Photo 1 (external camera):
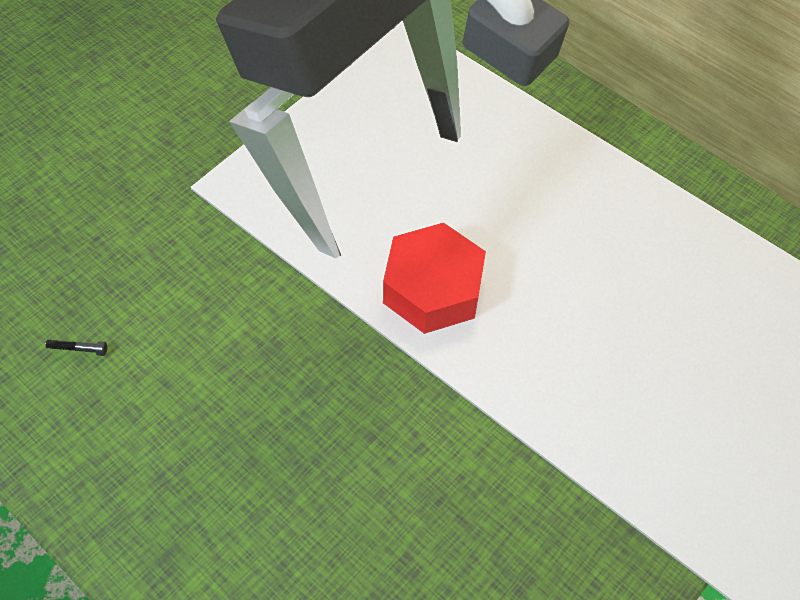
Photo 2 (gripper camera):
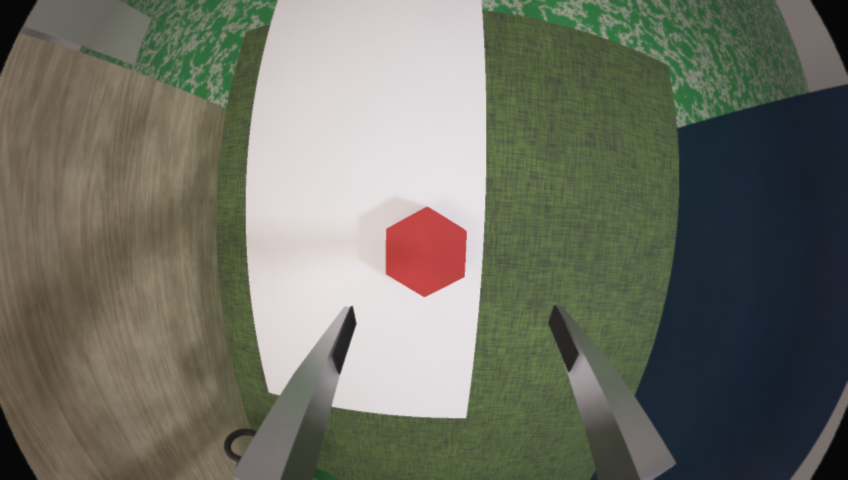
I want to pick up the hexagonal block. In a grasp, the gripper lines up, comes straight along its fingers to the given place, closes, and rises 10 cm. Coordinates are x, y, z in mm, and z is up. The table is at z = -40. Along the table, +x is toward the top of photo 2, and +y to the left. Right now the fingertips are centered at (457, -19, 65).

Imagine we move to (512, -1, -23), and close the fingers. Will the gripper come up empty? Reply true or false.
true

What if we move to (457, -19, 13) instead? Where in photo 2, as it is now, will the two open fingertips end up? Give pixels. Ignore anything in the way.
(375, 288) and (523, 288)

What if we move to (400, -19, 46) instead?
(369, 381) and (528, 381)

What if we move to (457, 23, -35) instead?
(342, 271) and (461, 273)

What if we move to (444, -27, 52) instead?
(376, 328) and (552, 326)

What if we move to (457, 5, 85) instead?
(299, 325) and (519, 331)

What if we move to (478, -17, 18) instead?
(370, 261) and (526, 261)

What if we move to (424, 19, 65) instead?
(302, 359) and (481, 369)

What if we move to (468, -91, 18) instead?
(478, 277) and (611, 273)
